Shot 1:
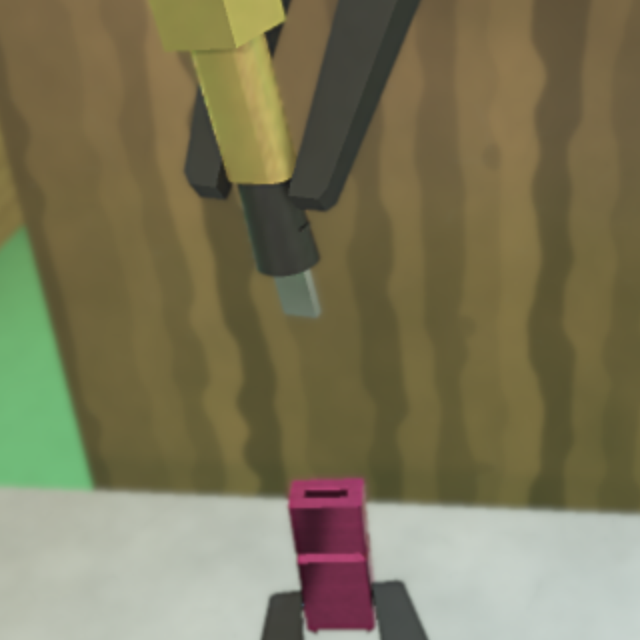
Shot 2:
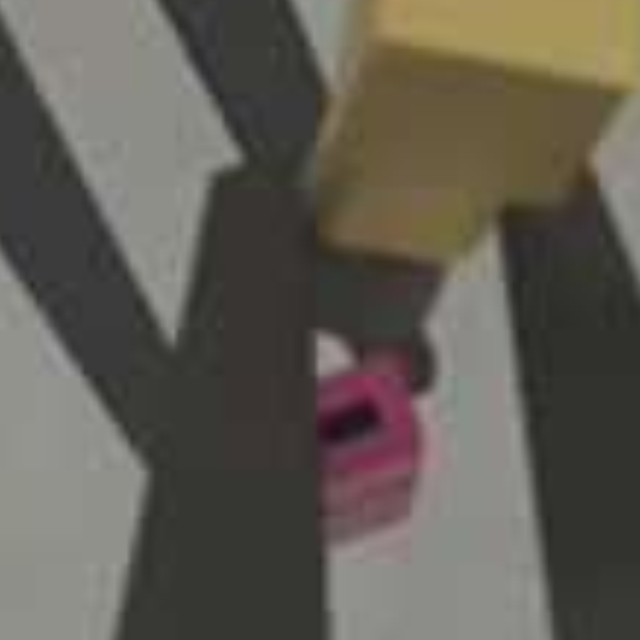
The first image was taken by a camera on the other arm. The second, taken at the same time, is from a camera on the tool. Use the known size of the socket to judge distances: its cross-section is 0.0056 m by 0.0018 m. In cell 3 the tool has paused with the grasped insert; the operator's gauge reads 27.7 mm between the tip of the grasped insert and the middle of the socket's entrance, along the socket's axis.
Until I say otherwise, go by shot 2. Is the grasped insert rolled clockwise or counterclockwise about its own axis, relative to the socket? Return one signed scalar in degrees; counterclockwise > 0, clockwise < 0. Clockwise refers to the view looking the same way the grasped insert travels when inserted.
-30
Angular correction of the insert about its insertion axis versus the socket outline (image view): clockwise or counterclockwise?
counterclockwise
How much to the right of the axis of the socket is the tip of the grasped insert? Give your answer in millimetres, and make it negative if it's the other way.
0
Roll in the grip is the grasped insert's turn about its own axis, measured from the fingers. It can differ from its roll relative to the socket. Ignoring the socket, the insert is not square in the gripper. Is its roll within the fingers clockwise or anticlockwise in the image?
Clockwise
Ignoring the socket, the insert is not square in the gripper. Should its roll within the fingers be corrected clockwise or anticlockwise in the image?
Anticlockwise
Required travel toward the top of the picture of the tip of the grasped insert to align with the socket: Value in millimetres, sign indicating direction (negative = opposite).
0
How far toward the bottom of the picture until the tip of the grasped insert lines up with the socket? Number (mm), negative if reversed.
0
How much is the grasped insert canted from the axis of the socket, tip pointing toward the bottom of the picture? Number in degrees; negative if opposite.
3
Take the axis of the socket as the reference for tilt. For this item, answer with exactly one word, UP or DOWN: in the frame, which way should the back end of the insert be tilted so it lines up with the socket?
DOWN
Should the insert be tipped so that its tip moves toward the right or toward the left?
Its tip should move toward the right.
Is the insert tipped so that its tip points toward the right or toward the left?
Its tip points toward the left.
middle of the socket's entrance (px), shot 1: [325, 492]
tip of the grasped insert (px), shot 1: [302, 313]
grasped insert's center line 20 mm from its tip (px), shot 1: [260, 160]
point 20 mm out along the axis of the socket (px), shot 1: [309, 366]
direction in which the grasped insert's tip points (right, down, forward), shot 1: [0.23, 0.84, 0.49]
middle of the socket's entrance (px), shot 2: [332, 428]
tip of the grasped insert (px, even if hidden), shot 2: [338, 312]
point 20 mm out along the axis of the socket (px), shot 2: [339, 351]
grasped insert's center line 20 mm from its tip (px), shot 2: [400, 192]
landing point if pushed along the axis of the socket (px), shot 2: [328, 424]
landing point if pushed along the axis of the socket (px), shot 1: [326, 494]
